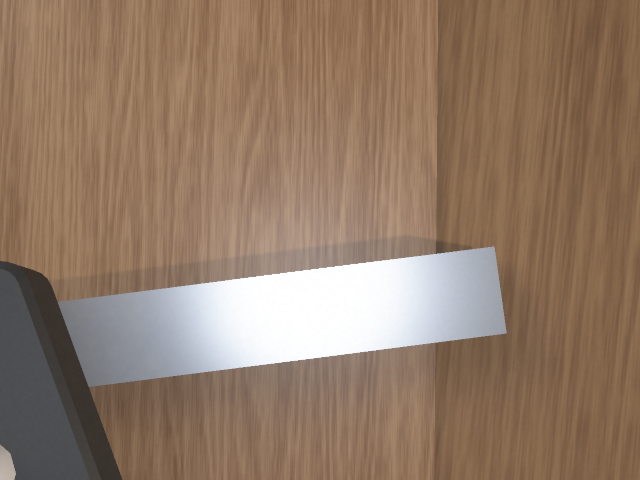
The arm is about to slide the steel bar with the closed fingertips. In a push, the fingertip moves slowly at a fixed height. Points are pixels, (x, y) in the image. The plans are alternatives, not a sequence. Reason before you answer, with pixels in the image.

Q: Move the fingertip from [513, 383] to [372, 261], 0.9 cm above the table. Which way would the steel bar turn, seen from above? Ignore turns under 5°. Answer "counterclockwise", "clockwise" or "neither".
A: Center of mass: [270, 318]
Looking along the push, its line passes 3.8 cm right of the center of mass.
Pushing on the right turns it counterclockwise.
Answer: counterclockwise

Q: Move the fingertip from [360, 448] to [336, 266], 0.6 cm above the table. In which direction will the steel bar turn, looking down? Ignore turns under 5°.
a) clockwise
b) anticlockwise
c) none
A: Center of mass: [270, 318]
Looking along the push, its line passes 2.5 cm right of the center of mass.
Pushing on the right turns it counterclockwise.
Answer: b

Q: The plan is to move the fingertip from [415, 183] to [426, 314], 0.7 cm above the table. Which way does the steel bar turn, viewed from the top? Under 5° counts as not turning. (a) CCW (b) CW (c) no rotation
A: Center of mass: [270, 318]
Looking along the push, its line passes 5.5 cm left of the center of mass.
Pushing on the left turns it clockwise.
Answer: b

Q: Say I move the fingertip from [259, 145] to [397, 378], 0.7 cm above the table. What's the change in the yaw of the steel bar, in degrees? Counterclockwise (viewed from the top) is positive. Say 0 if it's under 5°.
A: Center of mass: [270, 318]
Looking along the push, its line passes 2.7 cm left of the center of mass.
Pushing on the left turns it clockwise.
Answer: -32

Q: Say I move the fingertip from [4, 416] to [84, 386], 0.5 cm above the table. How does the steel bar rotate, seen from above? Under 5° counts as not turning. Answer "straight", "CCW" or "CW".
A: Center of mass: [270, 318]
The line of the push goes through the center of mass.
That leaves almost no lever to turn it.
Answer: straight

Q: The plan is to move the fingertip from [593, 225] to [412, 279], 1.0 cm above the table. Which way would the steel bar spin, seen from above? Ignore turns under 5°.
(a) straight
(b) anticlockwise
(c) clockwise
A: Center of mass: [270, 318]
Looking along the push, its line passes 0.1 cm left of the center of mass.
That leaves almost no lever to turn it.
Answer: a
